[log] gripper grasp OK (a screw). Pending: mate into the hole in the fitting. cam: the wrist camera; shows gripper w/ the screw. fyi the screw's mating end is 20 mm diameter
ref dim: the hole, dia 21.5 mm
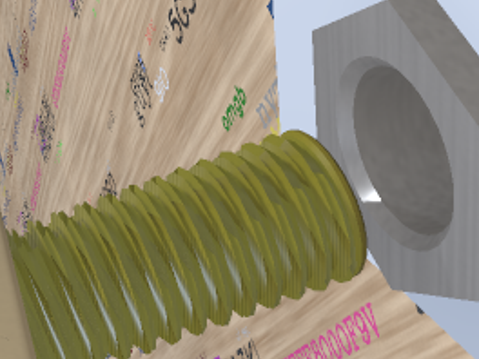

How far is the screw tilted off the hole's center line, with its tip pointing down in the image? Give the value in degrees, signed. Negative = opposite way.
-5
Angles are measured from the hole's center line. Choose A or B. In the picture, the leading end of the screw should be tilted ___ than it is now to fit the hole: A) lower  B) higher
A
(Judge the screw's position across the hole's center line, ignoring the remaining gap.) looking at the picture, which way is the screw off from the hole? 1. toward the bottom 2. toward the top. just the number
1
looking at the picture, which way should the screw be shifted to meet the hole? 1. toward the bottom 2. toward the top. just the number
2
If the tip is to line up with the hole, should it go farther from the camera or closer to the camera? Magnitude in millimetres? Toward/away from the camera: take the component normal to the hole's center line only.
2.6 mm closer
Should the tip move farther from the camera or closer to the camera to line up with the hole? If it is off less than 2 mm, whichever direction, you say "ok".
closer
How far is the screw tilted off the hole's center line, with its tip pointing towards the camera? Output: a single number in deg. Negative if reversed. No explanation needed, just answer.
1
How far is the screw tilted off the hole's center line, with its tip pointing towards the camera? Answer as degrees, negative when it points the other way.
1
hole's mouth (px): (389, 152)
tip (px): (324, 200)
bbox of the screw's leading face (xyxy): [285, 132, 367, 270]
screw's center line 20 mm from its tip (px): (176, 254)
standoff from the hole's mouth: 8.9 mm
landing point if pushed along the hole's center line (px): (389, 183)
